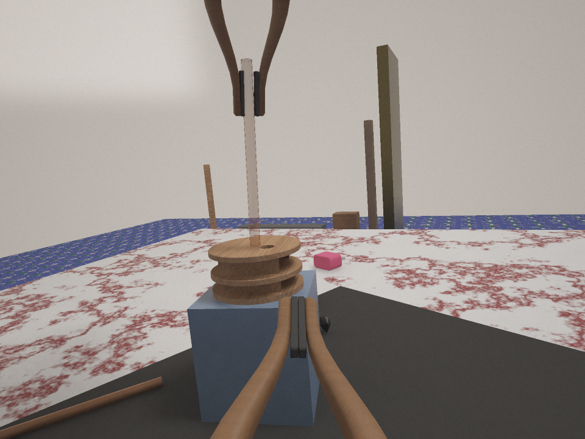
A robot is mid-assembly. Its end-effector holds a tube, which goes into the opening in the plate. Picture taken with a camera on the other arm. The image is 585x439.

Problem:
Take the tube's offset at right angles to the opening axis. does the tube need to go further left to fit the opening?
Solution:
no
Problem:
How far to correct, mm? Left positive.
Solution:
-8.6 mm
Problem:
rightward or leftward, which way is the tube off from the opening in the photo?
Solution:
leftward
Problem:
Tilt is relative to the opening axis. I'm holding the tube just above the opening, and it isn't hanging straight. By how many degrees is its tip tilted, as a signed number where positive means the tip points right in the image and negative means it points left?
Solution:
-3°
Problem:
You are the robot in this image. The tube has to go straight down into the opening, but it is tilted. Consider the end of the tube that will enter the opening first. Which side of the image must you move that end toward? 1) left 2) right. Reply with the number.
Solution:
2
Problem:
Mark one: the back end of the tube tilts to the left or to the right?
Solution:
right
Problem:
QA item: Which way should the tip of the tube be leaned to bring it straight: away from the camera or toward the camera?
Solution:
The tip should be leaned 3° toward the camera.
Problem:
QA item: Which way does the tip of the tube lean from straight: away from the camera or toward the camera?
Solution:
The tip leans 3° away from the camera.
